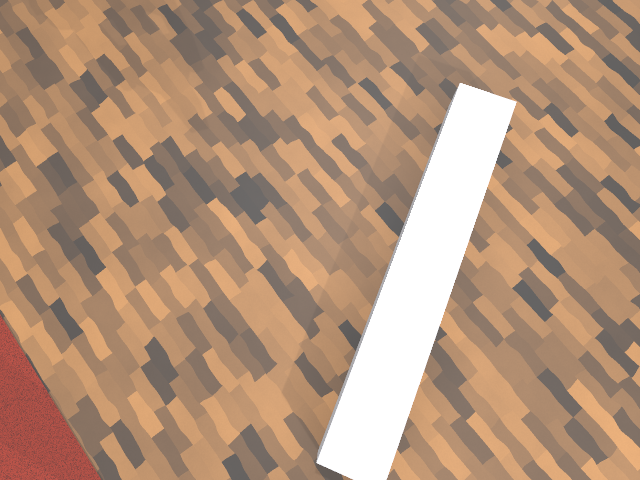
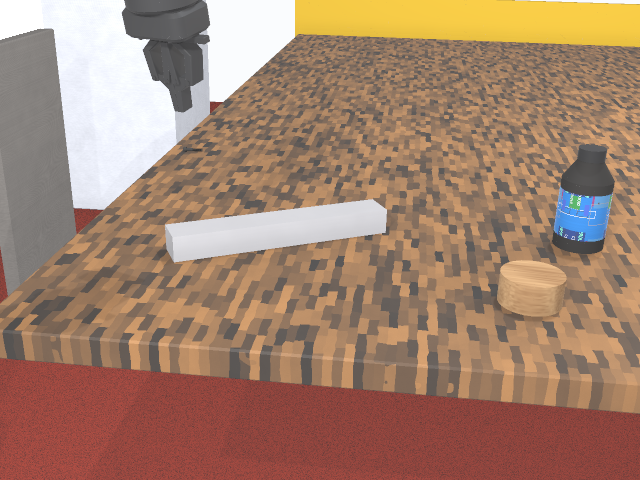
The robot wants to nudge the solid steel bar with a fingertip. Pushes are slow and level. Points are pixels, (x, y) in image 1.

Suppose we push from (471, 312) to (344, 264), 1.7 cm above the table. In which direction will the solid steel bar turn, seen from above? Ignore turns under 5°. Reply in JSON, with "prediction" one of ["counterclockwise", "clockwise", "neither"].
{"prediction": "clockwise"}
